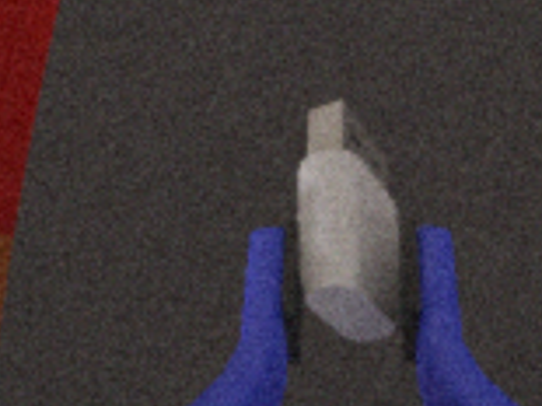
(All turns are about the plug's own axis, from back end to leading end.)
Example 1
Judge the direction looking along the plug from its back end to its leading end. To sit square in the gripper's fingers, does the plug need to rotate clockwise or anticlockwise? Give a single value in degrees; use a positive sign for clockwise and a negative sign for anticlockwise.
26.0
